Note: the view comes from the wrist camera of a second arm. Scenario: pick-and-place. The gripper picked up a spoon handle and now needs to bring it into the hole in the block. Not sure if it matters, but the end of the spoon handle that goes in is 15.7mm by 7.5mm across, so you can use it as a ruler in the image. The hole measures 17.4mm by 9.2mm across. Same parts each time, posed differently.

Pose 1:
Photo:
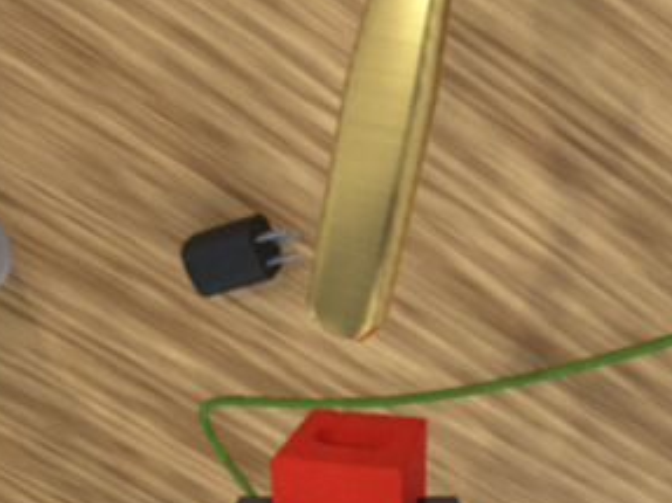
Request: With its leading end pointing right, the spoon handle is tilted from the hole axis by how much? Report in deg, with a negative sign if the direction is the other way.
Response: -12.6
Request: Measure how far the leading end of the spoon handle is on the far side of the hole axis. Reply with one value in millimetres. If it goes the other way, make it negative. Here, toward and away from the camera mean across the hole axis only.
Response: -4.3
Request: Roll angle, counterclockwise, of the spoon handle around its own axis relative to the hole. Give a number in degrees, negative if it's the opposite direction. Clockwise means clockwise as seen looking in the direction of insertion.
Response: -3.4

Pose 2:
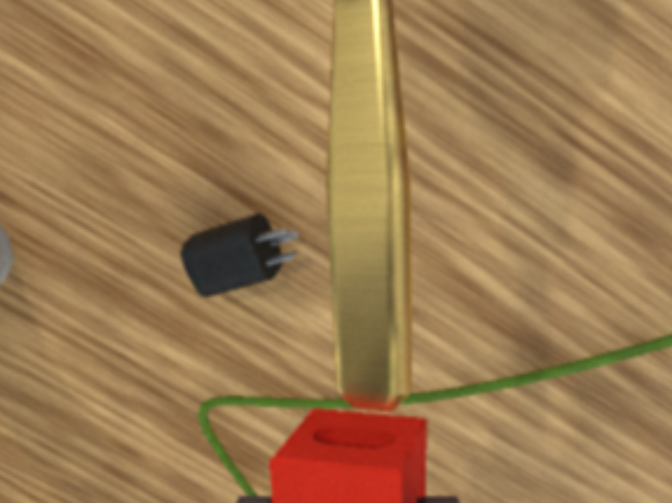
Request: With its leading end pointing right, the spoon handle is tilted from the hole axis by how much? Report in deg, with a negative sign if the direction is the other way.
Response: 1.0
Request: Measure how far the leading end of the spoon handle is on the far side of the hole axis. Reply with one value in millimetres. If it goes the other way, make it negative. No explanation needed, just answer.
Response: -1.3
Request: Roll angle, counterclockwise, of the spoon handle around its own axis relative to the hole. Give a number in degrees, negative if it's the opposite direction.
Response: -7.8

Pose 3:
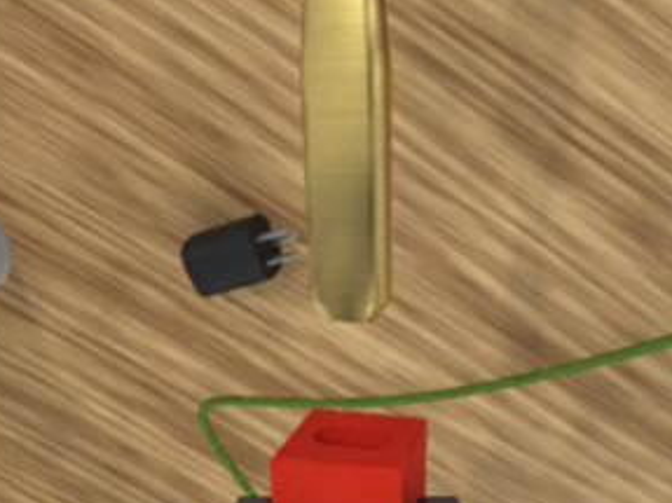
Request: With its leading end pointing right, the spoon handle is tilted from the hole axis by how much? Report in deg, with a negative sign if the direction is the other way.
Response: 0.0
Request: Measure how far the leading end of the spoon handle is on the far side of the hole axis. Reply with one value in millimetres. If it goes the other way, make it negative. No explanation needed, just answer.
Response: 0.0
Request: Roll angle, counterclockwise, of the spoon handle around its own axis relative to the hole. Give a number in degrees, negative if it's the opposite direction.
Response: 0.0

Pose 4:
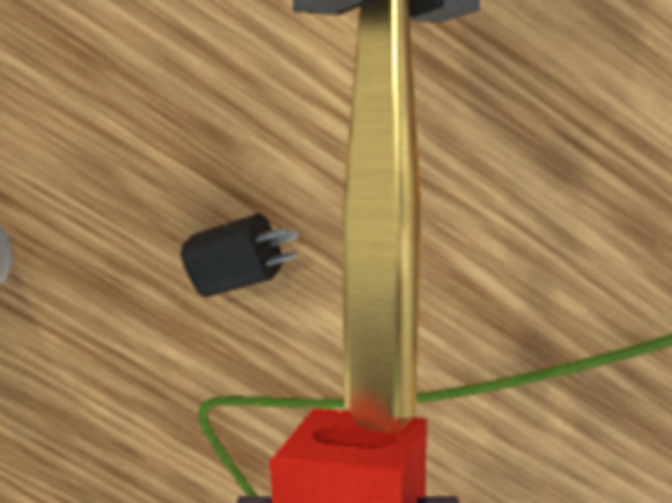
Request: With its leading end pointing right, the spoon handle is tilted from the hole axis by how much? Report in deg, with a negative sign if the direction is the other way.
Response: -1.1
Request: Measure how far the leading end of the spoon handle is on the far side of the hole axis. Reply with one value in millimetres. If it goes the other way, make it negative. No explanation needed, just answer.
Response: -1.3
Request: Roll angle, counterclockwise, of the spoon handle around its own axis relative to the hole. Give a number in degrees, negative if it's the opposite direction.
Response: -19.4

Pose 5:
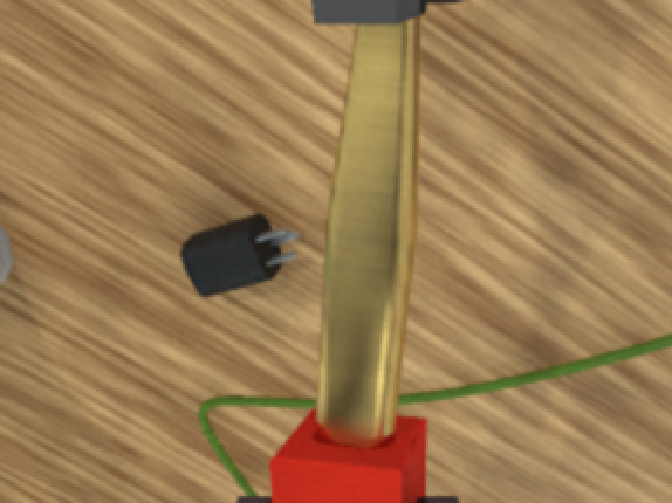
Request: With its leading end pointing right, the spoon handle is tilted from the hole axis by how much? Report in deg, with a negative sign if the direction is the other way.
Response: -5.1
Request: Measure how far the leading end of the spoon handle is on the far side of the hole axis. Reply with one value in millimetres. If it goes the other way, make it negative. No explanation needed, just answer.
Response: -5.1
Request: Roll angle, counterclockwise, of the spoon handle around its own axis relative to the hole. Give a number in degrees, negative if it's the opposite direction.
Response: -1.0

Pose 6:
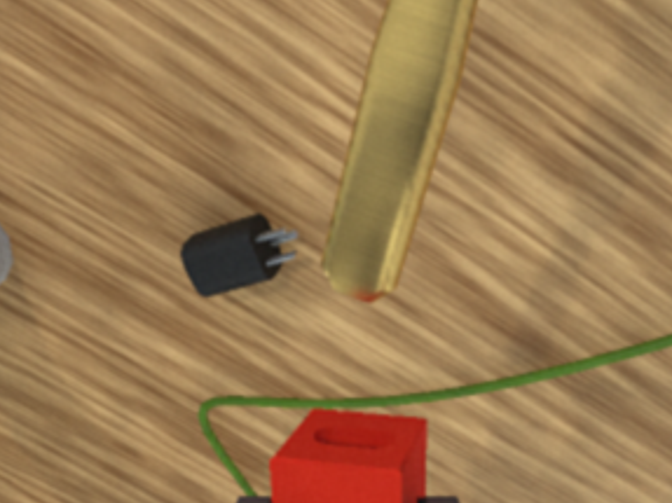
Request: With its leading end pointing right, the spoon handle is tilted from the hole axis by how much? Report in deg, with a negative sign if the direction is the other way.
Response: -15.1
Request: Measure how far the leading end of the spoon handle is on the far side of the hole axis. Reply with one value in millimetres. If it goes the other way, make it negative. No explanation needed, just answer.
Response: 6.8
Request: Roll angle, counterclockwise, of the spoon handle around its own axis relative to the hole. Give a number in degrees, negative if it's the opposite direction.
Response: 0.0
